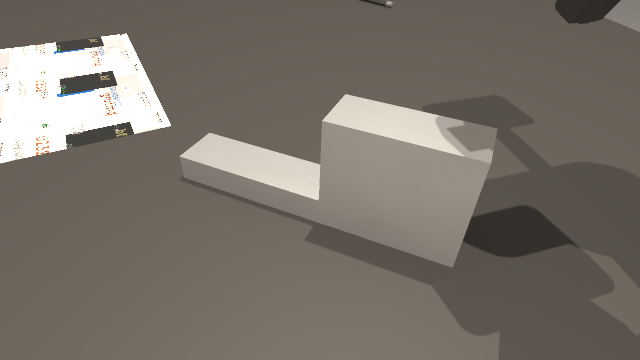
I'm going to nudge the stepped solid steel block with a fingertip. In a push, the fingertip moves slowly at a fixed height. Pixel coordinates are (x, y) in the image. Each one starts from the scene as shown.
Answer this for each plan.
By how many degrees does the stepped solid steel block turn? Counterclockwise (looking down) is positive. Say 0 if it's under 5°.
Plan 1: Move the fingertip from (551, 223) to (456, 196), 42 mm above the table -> 0
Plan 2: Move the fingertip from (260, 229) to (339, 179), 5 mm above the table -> -37
